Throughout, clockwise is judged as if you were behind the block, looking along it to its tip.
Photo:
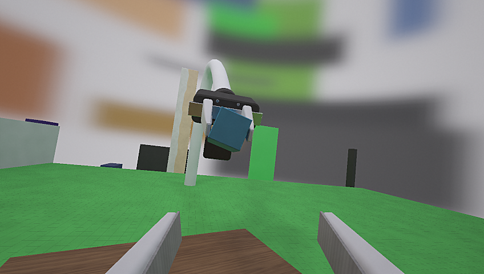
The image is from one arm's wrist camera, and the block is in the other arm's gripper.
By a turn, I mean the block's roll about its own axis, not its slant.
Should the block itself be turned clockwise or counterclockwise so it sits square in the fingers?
Clockwise
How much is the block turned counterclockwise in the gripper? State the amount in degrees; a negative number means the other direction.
16
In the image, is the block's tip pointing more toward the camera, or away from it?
Toward
